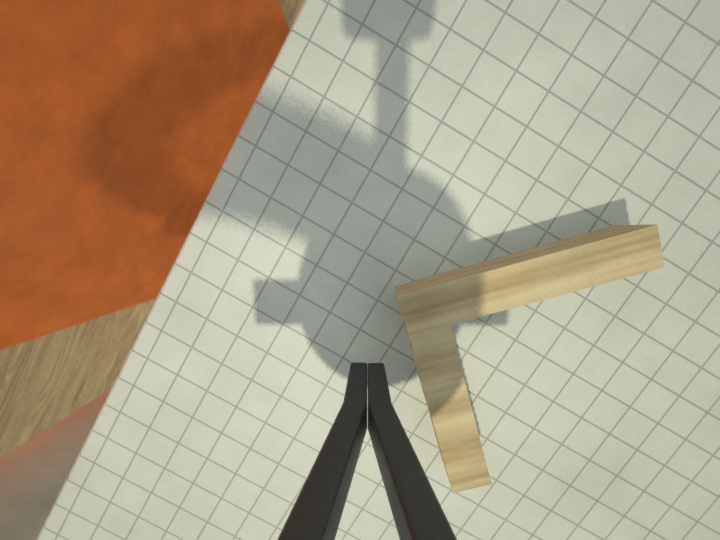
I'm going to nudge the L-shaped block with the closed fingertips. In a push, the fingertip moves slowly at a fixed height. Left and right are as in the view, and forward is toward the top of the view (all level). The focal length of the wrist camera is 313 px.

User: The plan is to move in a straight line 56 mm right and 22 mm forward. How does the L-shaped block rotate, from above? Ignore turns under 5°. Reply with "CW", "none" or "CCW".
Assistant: none
